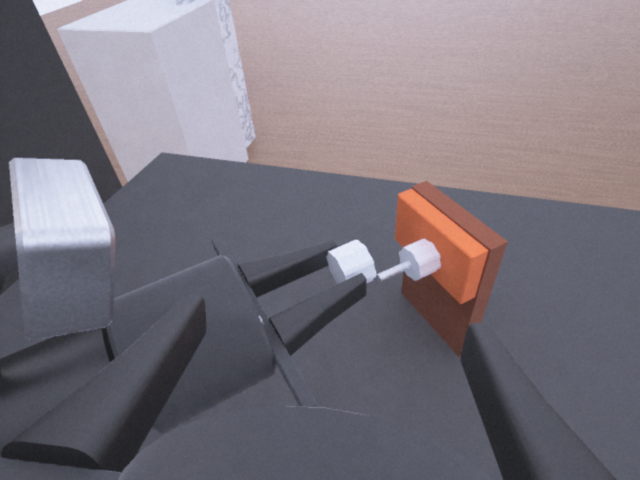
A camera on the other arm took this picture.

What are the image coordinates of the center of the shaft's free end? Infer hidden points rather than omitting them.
(378, 278)
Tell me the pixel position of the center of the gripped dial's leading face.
(364, 259)
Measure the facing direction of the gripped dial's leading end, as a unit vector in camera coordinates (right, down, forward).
[0.89, -0.38, 0.26]
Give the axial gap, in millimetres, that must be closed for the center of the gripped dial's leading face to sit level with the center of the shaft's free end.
21.5 mm
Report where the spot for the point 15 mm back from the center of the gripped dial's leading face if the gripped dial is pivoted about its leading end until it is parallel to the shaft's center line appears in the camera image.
(341, 269)
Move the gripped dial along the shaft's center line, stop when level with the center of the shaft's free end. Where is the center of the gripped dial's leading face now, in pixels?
(396, 246)
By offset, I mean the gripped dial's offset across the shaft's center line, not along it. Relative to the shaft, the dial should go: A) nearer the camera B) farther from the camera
B
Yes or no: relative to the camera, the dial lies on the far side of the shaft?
No
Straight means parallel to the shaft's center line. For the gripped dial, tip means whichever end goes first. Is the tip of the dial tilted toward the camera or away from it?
toward
